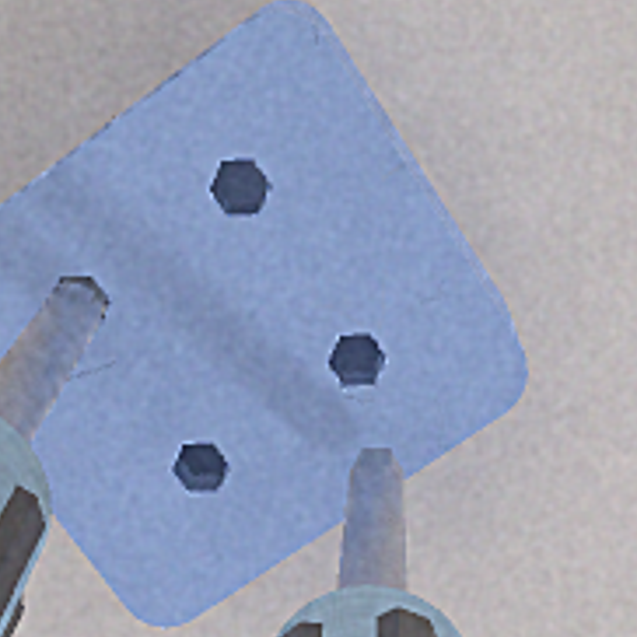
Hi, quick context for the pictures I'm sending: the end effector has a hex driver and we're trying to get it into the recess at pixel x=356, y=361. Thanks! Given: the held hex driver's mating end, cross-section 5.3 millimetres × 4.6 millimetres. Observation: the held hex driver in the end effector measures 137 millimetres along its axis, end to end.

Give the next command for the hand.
Tilt the hex driver's tail end 5° down in the image, pivoting on its tip. Twist it 3° counterclockwise, as seen from its tail end. Move the hex driver 1.9 mm left and 10.2 mm up in the image. Then guide it straight in.

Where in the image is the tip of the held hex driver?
(376, 470)

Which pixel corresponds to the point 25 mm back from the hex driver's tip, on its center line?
(374, 527)

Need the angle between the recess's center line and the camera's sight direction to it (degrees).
13

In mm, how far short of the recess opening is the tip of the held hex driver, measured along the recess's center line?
Can't tell exactly from nearly end-on: roughly 0 to 15 mm. A look from the side would settle it.

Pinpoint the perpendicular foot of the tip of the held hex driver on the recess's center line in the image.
(356, 366)

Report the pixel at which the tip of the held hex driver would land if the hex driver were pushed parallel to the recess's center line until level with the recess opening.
(376, 464)
